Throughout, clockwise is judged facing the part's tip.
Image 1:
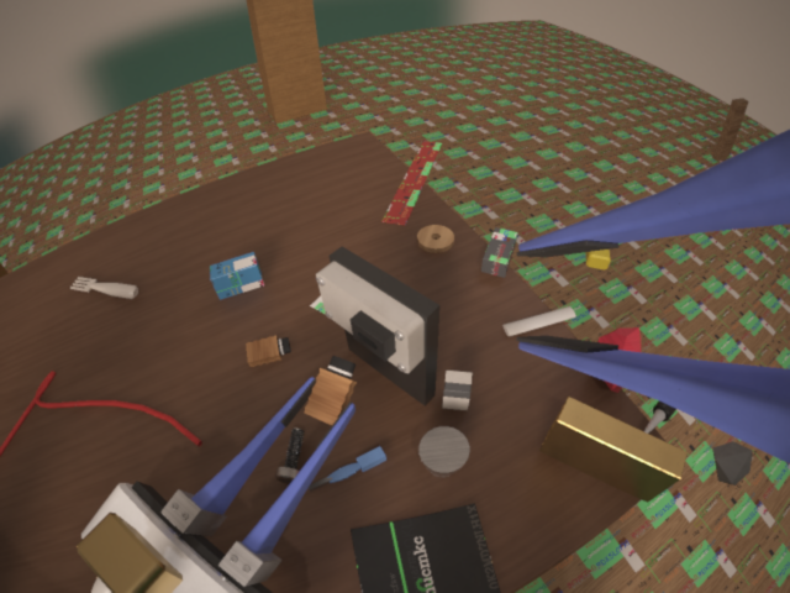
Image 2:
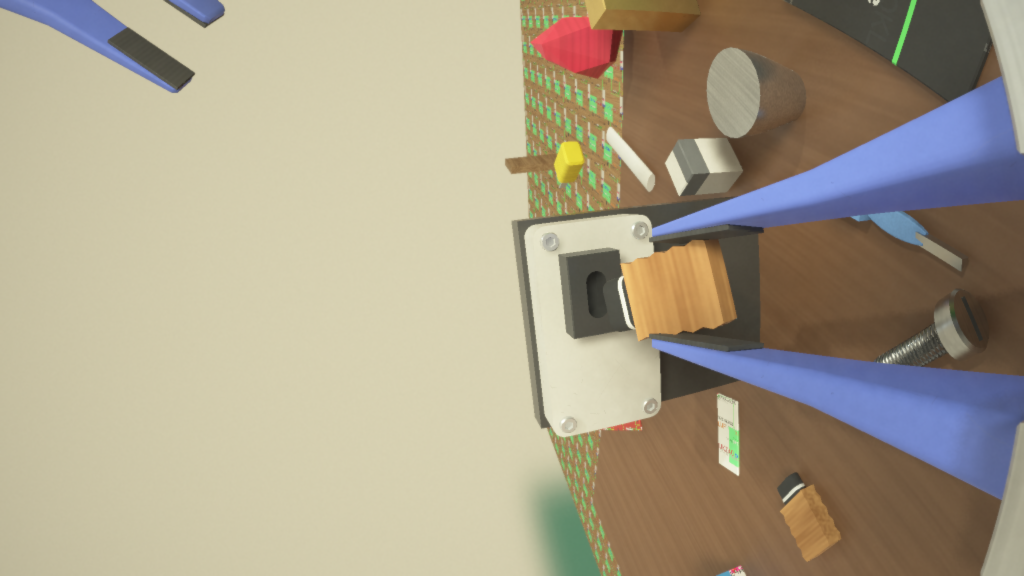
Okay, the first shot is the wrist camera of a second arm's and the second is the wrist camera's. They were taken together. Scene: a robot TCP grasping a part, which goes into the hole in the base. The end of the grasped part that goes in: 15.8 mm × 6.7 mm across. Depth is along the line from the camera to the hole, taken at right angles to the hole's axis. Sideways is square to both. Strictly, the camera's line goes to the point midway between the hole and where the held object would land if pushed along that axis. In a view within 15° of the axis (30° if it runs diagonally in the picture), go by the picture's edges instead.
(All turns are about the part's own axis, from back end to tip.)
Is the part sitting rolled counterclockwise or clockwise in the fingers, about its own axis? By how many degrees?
Clockwise, 7°
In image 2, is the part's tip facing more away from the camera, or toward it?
Away
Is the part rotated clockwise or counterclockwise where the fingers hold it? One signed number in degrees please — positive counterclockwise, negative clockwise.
-7
